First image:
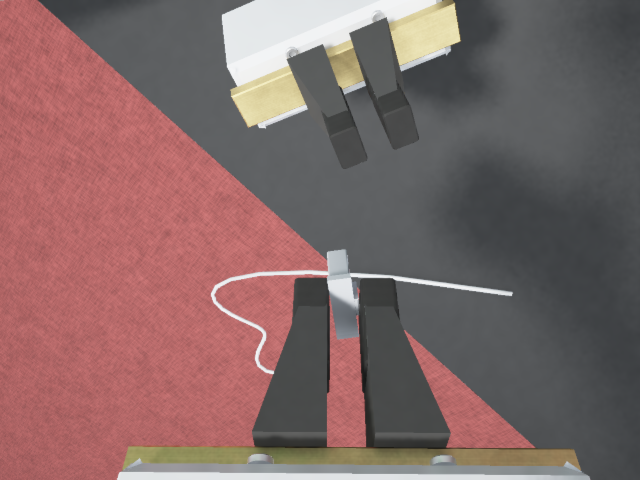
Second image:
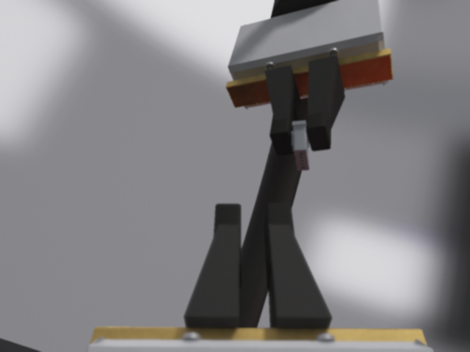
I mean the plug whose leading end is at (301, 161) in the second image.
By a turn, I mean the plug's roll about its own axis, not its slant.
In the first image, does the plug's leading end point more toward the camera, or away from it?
away

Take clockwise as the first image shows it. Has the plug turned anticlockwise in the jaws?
yes

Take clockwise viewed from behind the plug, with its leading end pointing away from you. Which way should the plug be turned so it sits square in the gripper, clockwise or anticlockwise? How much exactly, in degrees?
clockwise, 8.0°

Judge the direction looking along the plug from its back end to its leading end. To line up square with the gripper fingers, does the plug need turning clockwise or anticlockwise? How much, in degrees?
clockwise, 8.0°
